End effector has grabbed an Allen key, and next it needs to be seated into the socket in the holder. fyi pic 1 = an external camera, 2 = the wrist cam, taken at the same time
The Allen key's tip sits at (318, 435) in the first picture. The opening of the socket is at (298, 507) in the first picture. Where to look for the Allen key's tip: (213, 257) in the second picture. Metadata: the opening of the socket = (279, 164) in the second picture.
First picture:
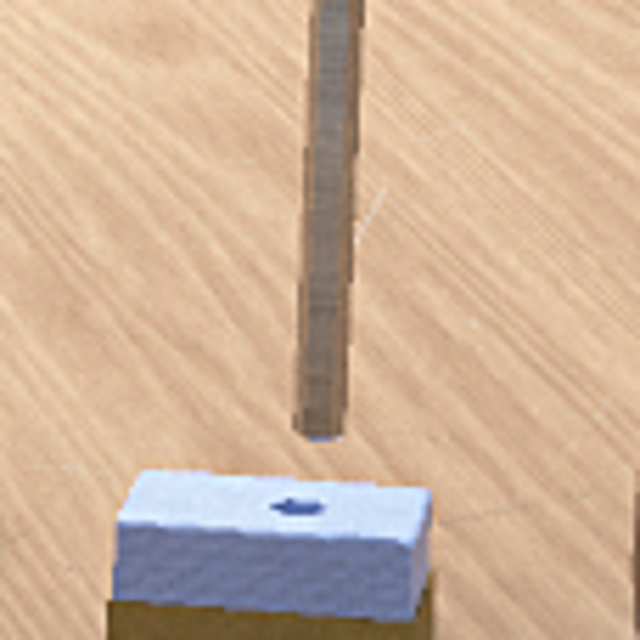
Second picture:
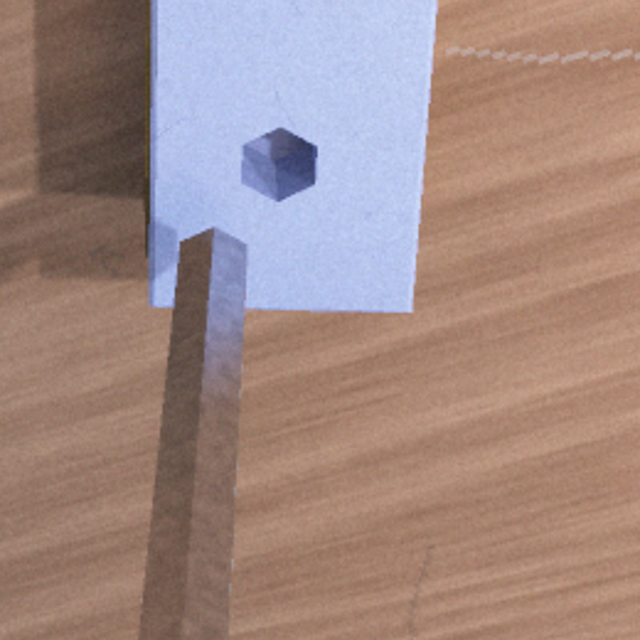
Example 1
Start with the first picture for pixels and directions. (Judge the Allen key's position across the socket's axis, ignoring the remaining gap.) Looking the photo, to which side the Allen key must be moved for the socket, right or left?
Left
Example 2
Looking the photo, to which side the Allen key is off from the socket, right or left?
Right
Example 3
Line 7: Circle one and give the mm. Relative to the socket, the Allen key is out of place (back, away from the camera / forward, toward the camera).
Forward, toward the camera, 4 mm
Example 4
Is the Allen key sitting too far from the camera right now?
No
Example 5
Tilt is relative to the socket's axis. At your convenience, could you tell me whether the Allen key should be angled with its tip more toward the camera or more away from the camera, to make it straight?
Toward
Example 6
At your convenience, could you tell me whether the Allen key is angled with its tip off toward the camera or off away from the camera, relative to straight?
Away
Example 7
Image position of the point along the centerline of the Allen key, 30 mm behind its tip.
(333, 109)
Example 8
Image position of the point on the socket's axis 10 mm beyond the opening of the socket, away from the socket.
(301, 400)
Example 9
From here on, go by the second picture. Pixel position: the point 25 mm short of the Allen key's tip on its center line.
(192, 526)
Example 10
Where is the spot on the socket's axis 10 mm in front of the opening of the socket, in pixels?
(283, 245)
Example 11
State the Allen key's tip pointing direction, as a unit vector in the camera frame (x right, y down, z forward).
[0.08, -0.49, 0.87]
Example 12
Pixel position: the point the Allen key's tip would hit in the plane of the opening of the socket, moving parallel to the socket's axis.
(213, 192)
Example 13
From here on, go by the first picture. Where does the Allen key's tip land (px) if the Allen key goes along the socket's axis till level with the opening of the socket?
(317, 521)
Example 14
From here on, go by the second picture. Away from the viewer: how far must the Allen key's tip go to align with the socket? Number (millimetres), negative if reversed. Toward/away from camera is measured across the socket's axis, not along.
-2
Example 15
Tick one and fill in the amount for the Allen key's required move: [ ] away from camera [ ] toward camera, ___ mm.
Toward camera, 2 mm
